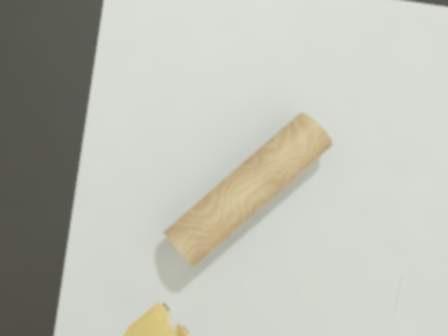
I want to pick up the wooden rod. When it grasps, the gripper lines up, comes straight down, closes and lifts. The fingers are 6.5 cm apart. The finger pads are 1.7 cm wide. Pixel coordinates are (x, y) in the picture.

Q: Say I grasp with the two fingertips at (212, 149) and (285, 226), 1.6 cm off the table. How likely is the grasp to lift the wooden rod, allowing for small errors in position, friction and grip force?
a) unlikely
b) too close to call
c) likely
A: b
